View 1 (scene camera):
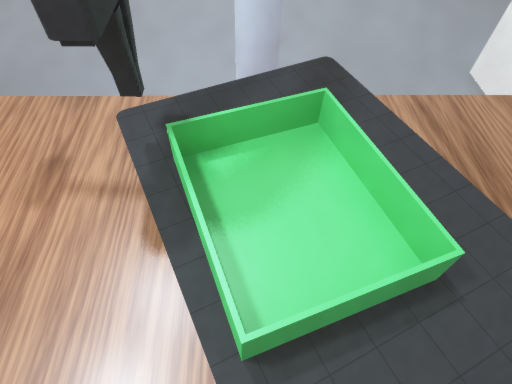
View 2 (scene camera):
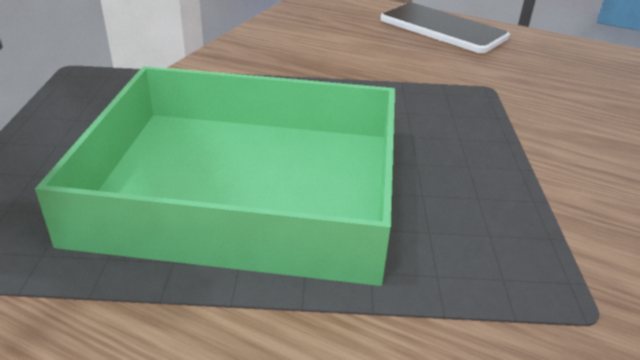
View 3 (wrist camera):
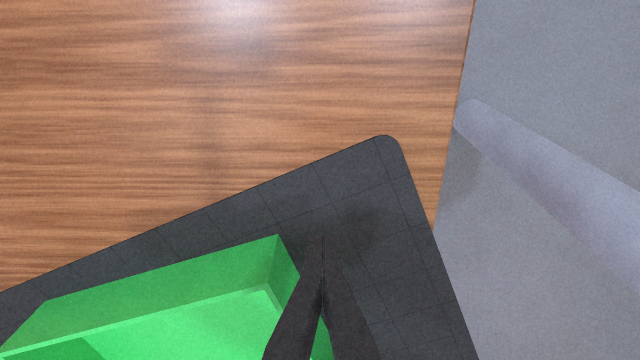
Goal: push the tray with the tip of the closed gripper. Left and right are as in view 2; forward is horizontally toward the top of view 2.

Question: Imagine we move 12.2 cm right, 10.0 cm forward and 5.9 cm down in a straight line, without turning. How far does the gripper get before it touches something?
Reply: About 4.8 cm
